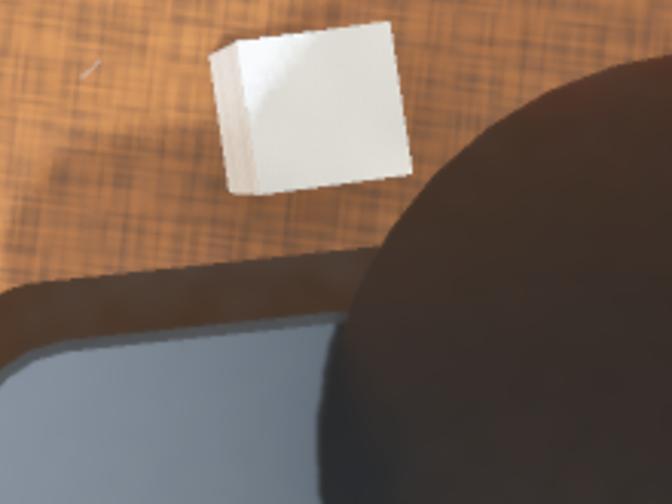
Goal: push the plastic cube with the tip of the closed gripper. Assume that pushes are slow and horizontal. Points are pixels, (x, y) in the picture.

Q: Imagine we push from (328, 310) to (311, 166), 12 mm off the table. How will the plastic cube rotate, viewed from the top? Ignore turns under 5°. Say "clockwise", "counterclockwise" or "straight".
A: straight
